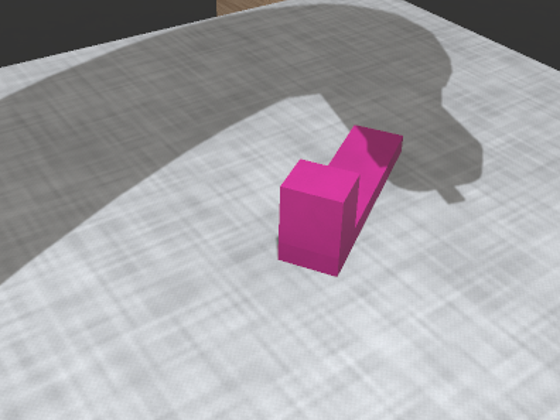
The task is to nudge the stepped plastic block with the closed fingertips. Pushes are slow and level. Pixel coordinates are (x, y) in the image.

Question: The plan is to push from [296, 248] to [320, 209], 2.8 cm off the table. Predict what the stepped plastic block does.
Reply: It slides along with almost no turn.
